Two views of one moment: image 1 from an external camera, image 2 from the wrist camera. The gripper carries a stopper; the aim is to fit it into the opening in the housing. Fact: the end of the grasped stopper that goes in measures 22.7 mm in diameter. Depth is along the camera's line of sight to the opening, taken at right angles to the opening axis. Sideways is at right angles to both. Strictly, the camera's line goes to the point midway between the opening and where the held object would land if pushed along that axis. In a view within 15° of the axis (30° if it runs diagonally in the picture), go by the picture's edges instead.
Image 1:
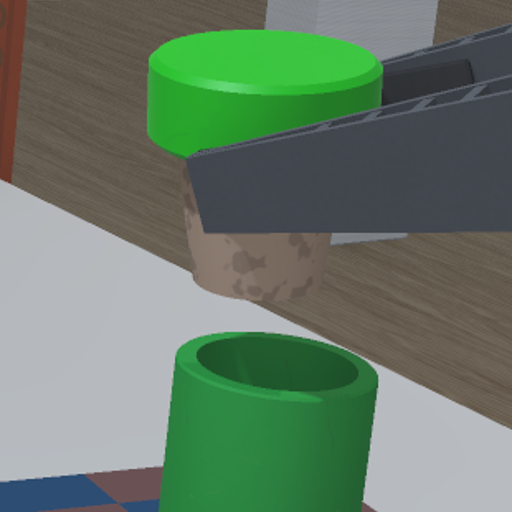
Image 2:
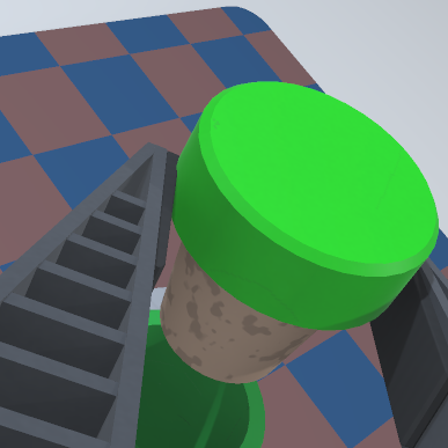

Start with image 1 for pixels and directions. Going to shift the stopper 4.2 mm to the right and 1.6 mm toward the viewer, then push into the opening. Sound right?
Not yet. Swing the stopper's upper end 4° to the right and 4° away from the viewer, pivoting on its bottom. Then make that move, and guide it straight in.

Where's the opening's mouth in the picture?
(277, 363)

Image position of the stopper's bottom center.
(257, 278)

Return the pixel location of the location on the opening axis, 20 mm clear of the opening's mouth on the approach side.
(293, 226)

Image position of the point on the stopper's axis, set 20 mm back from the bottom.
(262, 140)

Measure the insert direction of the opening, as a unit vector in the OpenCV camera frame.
[-0.10, 0.96, 0.24]

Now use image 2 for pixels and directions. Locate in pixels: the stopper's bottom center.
(222, 327)

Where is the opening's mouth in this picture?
(178, 394)

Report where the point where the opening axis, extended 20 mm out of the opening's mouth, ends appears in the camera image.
(245, 318)

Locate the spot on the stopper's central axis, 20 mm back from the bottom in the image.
(284, 231)

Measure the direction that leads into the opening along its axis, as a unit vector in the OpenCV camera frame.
[-0.52, 0.62, 0.59]

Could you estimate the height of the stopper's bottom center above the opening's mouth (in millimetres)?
11.5

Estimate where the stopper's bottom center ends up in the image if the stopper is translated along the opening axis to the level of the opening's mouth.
(185, 369)

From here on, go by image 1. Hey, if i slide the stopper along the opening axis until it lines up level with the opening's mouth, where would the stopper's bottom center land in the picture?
(248, 356)

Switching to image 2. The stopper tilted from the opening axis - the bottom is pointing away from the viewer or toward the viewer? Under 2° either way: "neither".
neither
